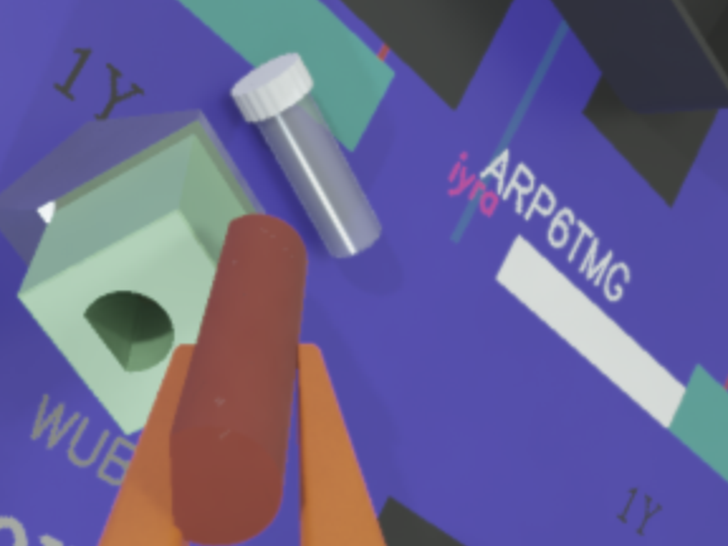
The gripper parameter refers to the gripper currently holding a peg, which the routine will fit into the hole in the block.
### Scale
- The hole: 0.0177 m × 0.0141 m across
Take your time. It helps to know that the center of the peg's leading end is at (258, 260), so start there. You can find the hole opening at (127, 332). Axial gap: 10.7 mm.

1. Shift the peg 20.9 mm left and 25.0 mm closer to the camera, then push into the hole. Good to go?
No. That move goes the wrong way. Swing the peg's tail end 3.3° right and 4.0° farther from the camera, pivoting on its tip. Roll it 30.3° counterclockwise, as seen from its tail end. Shift the peg 20.9 mm left and 25.0 mm farther from the camera. Then guide it straight in.

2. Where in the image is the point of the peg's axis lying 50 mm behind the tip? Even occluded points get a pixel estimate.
(229, 401)

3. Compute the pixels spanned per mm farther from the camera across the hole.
4.6

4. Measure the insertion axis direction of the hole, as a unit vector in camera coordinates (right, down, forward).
[0.02, -0.55, 0.84]

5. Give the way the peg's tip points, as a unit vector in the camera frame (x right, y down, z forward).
[0.07, -0.48, 0.88]

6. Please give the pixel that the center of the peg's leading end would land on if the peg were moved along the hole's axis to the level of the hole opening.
(260, 233)

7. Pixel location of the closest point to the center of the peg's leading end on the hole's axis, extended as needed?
(120, 361)

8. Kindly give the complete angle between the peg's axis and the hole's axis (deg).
5.2°
